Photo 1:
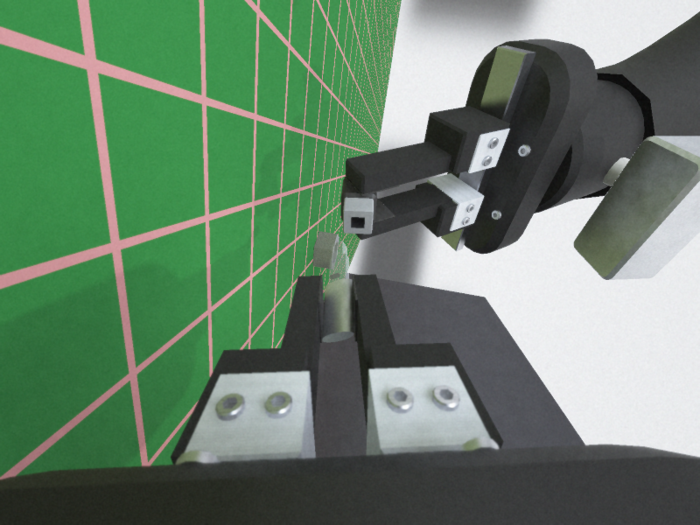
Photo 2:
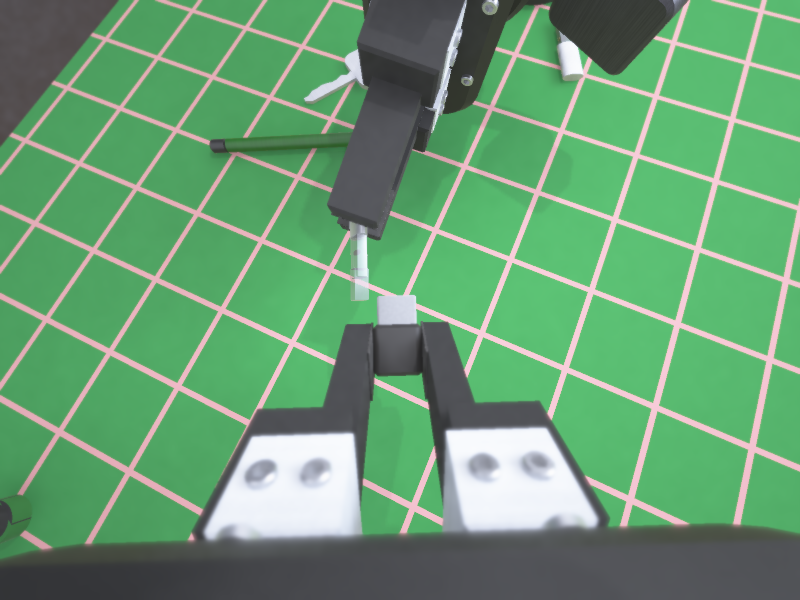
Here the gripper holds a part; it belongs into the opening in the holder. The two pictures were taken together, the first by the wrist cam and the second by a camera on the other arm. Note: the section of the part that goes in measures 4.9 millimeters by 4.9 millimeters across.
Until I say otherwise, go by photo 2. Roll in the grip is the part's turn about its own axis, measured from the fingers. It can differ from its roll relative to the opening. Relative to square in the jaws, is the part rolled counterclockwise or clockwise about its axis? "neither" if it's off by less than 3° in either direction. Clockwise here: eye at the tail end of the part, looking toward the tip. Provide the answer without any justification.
Counterclockwise
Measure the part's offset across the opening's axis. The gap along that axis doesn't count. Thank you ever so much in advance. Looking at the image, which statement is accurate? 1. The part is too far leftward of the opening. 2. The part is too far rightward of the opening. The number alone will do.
1
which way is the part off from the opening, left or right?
left
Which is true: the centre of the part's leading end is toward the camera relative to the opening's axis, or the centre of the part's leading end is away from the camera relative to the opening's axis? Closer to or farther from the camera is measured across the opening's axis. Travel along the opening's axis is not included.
Away
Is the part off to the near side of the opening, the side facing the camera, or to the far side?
far
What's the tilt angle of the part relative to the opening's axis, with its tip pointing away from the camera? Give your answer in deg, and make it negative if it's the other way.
+3.0
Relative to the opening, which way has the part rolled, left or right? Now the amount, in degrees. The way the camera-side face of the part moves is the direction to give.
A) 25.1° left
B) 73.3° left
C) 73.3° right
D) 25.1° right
D
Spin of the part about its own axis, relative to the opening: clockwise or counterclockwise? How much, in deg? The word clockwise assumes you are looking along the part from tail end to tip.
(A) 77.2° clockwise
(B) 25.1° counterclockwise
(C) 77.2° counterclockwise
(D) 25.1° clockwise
B
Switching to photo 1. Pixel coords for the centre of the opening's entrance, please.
(357, 222)
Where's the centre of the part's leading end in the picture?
(339, 245)
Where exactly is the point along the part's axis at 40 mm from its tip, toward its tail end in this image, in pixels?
(337, 325)
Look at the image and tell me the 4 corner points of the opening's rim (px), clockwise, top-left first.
(351, 217), (364, 217), (364, 228), (351, 227)
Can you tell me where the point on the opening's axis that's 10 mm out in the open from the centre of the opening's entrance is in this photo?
(357, 238)
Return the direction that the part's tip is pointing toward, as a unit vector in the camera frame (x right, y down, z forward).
[0.00, -0.70, 0.71]
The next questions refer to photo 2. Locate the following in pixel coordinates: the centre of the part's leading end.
(359, 300)
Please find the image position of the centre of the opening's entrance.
(396, 297)
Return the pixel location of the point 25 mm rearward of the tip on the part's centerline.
(358, 228)
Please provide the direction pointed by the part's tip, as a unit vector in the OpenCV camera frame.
[0.03, 1.00, -0.06]
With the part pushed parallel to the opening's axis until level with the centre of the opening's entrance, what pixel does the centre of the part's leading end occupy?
(359, 301)
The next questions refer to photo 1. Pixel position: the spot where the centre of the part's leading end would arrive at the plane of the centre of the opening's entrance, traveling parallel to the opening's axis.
(340, 245)
